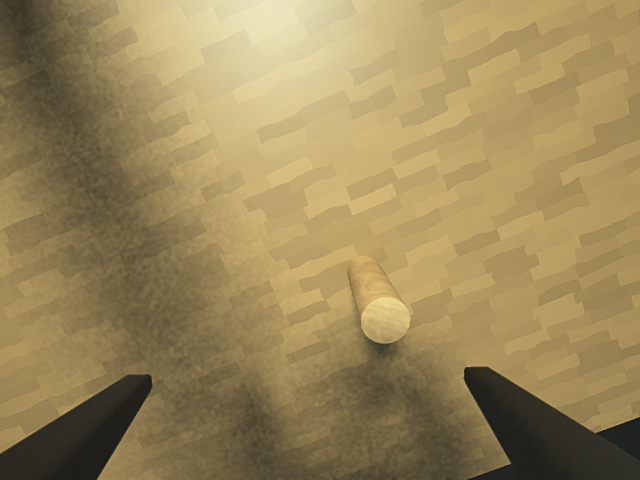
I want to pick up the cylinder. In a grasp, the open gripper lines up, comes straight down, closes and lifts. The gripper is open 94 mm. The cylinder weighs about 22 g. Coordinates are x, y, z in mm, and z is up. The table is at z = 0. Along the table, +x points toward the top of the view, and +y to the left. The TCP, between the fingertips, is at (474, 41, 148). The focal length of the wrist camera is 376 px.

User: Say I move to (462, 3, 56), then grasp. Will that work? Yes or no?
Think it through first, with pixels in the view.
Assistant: Open fingertips: (296, 304) and (467, 301)
Their height above the table: 56 mm
Way in: clear.
The fingers overlap it by 29 mm from their tips.
Width at the pads: 24 mm
Once gripped, the pads press on it head-on.
Weight: about 22 g
Center of mass: (372, 290), 2 mm horizontally from the middle of where it's gripped
The pads can hold that.
Answer: Yes
